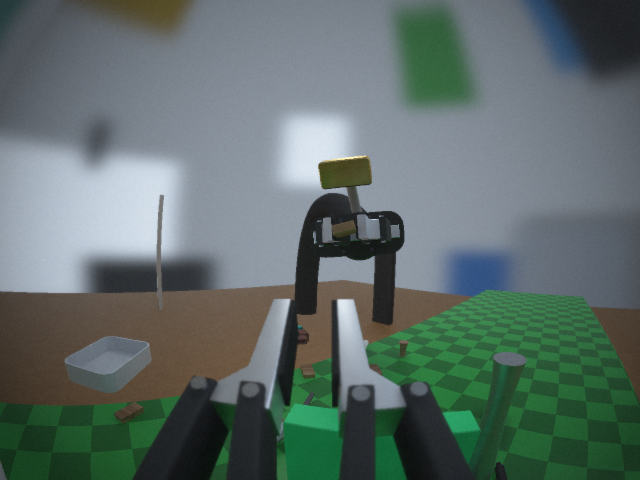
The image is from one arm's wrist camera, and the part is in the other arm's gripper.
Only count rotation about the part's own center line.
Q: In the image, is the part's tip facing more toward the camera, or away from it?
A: toward
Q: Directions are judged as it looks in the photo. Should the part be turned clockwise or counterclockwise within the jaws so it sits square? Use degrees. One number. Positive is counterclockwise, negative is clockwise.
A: -10
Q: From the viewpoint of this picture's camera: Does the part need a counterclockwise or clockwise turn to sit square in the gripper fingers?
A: clockwise
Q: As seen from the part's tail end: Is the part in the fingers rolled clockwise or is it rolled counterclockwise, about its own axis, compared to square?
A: clockwise
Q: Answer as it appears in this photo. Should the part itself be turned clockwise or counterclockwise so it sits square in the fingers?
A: clockwise
